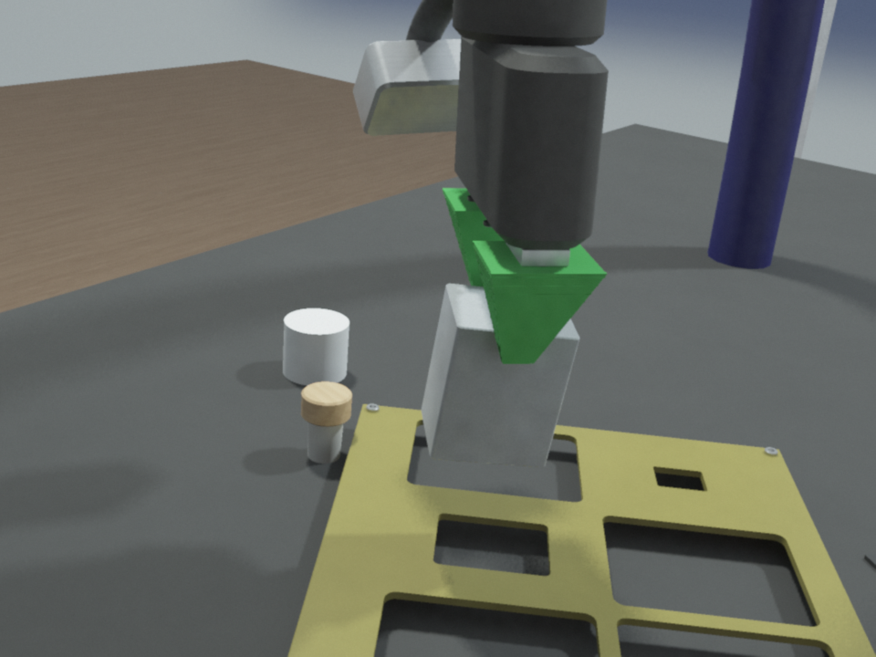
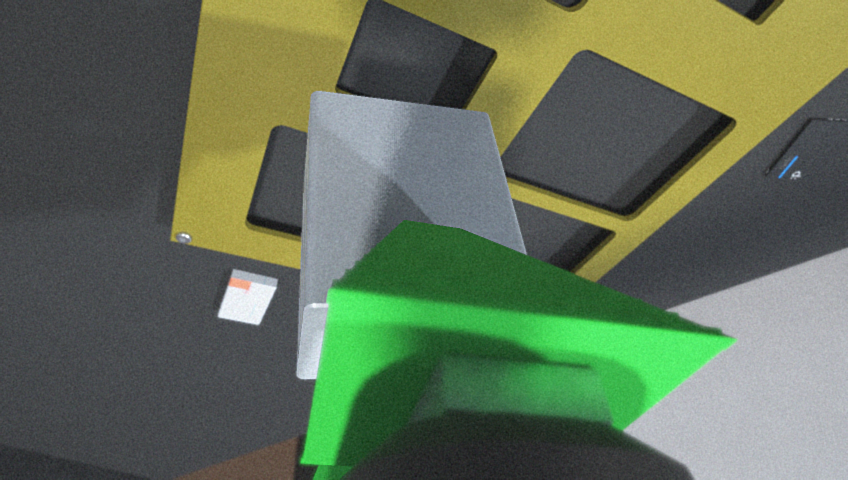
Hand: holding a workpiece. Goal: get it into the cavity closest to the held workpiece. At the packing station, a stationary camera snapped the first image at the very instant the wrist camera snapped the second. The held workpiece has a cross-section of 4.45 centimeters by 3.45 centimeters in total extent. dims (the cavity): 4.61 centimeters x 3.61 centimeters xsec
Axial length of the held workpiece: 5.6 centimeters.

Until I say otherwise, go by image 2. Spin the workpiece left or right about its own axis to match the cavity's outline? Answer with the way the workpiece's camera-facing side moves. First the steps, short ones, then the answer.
Across its leading end, its midline runs from (308, 143) to (467, 159)
Matched to the cavity, that would run from (311, 131) to (461, 169)
So it's rolled about 11° left
Answer: Right
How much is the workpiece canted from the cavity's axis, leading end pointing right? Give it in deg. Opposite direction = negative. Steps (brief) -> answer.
Leading end at (391, 151)
20 mm back along its center line: (397, 209)
If it were straight, that would be at (392, 204)
The difference has a component of 4.3 px right
At about 4.1 px/mm, that's 4.3 / 4.1 = 1.0 mm
Its back end leans asin(1.0 / 20) = 3° that way, so its leading end points left
Answer: -3
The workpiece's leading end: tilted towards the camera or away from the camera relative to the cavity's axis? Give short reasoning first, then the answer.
If it were straight, the workpiece would be seen about 39° from end-on
It's seen about 45° from end-on
Its back end leans 45 - 39 = 6° away from the camera, so its leading end points towards the camera
Answer: Towards
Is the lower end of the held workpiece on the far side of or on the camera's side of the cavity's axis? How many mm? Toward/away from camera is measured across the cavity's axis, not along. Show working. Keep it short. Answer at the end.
Image 2: leading end at (391, 151), cavity at (414, 72)
Image 1: leading end at (481, 437), cavity at (492, 543)
Let g be the gap along the axis, d the offset away from image 2's camera, and s the offset to the right in image 2
s ≈ -8.2 mm
In image 2 it looks 19.6 mm out along the axis: 0.51 g + 0.86 d + 0.04 s = 19.6
In image 1 it looks 39.2 mm out along the axis: 0.83 g - 0.49 d + 0.27 s = 39.2
Solving: g = 47.1 mm, d = -4.8 mm
Answer: Camera's side, 4.8 mm
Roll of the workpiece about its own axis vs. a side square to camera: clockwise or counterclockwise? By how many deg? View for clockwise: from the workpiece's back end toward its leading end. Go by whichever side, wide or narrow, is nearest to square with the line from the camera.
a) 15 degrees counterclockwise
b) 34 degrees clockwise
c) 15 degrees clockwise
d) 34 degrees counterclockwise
c
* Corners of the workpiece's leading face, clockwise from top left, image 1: (421, 409), (527, 418), (544, 467), (431, 459)
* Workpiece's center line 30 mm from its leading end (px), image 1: (497, 371)
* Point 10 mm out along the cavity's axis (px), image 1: (495, 522)
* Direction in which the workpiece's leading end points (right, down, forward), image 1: [-0.17, 0.87, 0.46]
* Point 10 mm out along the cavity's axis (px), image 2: (416, 89)
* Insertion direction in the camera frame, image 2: [-0.06, -0.75, 0.66]
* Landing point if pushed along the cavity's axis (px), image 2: (389, 61)
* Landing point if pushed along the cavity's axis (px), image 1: (469, 539)
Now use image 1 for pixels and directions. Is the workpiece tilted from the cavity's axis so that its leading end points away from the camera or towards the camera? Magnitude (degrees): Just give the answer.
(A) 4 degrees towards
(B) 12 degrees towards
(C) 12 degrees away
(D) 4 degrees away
D
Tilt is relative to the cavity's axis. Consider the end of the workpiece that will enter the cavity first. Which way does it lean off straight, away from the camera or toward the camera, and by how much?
Away from the camera, 4°
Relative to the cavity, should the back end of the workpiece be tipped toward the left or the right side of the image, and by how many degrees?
Toward the left side, 6 degrees
